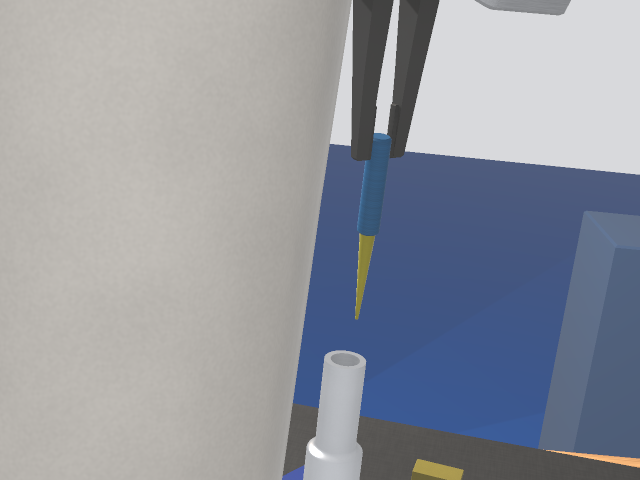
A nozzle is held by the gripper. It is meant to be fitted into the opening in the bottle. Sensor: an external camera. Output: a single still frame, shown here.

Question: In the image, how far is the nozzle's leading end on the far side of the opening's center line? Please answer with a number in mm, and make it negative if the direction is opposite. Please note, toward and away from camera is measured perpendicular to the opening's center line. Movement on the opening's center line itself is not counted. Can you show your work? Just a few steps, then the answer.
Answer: Leading end at x=356, y=318, opening at x=345, y=359
Gap along the axis ≈ 25.3 mm
Pushed straight in, it lands at x=351, y=362
Its miss has a component of 2.0 px to the near side
Scale that way ≈ 0.81 px/mm
Offset = 2.0 / 0.81 = 2.5 mm
=> -2.5
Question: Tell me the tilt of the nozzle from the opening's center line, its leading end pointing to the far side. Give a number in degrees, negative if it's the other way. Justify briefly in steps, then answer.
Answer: If it were straight, the nozzle would be seen about 67° from end-on
It's seen about 61° from end-on
Its rear end leans 67 - 61 = 6° to the near side, so its leading end points to the far side
=> 6
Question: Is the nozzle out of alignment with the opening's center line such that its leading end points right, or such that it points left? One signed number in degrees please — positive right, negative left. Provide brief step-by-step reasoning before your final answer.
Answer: Leading end at x=356, y=318
50 mm back along its center line: x=367, y=232
If it were straight, that would be at x=367, y=228
The difference has a component of 0.8 px right
At about 1.97 px/mm, that's 0.8 / 1.97 = 0.4 mm
Its rear end leans asin(0.4 / 50) = 0° that way
=> 0
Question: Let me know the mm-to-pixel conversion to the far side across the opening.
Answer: 0.8
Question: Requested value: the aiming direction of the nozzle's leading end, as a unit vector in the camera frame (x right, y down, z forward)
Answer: [-0.10, 0.91, 0.41]
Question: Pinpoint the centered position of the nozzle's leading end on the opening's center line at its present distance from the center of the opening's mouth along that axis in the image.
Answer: x=350, y=316
